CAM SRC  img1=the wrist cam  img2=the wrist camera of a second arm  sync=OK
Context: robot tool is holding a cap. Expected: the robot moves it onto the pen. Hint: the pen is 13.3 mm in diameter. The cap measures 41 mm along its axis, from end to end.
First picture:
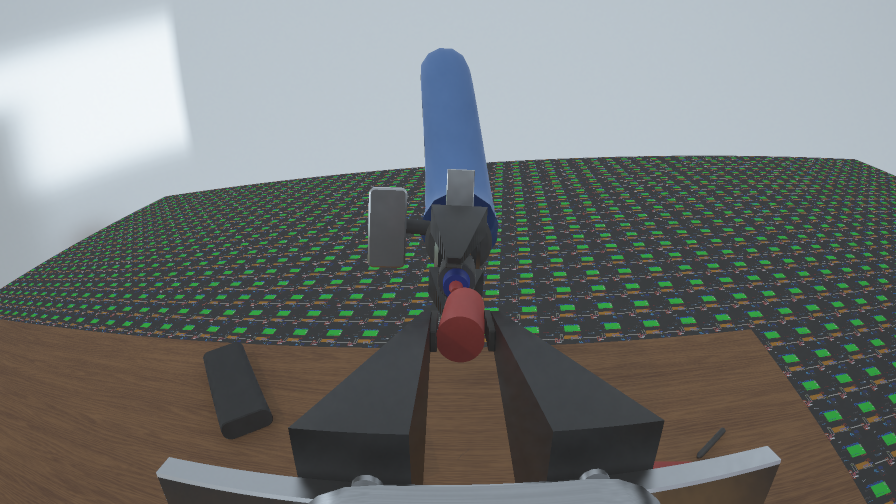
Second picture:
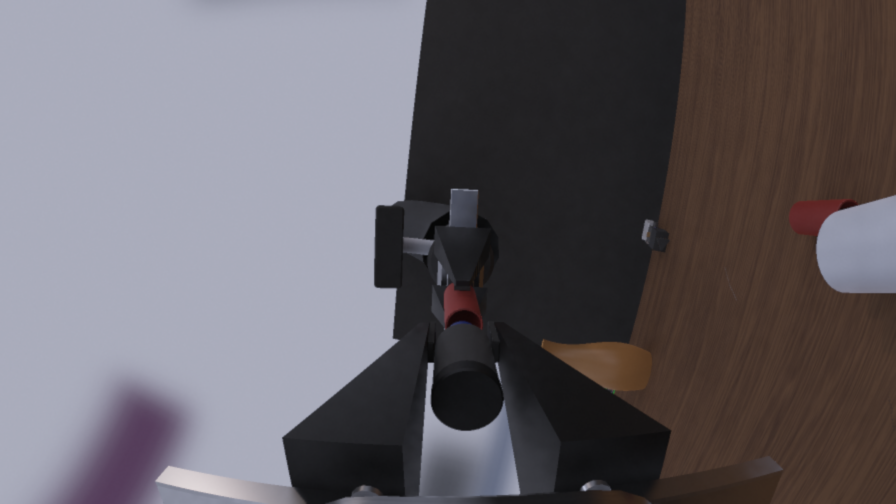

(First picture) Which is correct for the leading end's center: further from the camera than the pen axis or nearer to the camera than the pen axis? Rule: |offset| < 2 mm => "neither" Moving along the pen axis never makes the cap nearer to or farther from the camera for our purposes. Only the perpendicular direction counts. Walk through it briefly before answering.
The first picture: leading end at (464, 306), pen at (455, 292)
The second picture: leading end at (464, 325), pen at (461, 329)
Let g be the gap along the axis, d the offset away from the first picture's camera, and s the offset to the right in the first picture
s ≈ 4.4 mm
In the first picture it looks 5.5 mm out along the axis: 0.26 g + 0.96 d - 0.04 s = 5.5
In the second picture it looks 1.3 mm out along the axis: 0.34 g - 0.08 d - 0.94 s = 1.3
Solving: g = 16.3 mm, d = 1.5 mm
So: neither
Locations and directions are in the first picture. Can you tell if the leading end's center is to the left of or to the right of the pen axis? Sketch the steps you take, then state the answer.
Leading end at (464, 306), pen at (455, 292)
Gap along the axis ≈ 16.0 mm
Pushed straight on, it lands at (465, 296)
Its miss has a component of 9.7 px to the right
Scale that way ≈ 2.22 px/mm
Offset = 9.7 / 2.22 = 4.4 mm
So: right
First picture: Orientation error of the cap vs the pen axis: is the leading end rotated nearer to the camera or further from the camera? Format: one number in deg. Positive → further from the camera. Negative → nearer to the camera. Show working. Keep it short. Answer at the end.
If it were straight, the cap would be seen about 17° from end-on
It's seen about 16° from end-on
Its rear end leans 17 - 16 = 1° nearer to the camera, so its leading end points further from the camera
So: 1
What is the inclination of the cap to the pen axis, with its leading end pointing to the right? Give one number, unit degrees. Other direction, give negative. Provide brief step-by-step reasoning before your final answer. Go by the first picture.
Leading end at (464, 306)
30 mm back along its center line: (461, 329)
If it were straight, that would be at (464, 330)
The difference has a component of 2.9 px to the left
At about 2.84 px/mm, that's 2.9 / 2.84 = 1.0 mm
Its rear end leans asin(1.0 / 30) = 2° that way, so its leading end points to the right
So: 2
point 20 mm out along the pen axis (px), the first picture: (454, 304)
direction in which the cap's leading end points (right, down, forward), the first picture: [0.07, -0.14, 0.99]
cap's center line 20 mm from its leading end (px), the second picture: (461, 310)
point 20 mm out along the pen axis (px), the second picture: (460, 313)
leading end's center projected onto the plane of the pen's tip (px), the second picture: (465, 339)
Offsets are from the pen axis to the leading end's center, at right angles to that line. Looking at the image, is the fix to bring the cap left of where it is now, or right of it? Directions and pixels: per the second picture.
The fix is to bring it left.
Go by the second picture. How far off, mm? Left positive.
-1.2 mm
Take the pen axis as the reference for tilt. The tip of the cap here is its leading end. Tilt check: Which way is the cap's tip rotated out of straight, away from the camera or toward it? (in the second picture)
The tip is rotated 2° away from the camera.
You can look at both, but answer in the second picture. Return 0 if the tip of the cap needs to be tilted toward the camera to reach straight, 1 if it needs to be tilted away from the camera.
0
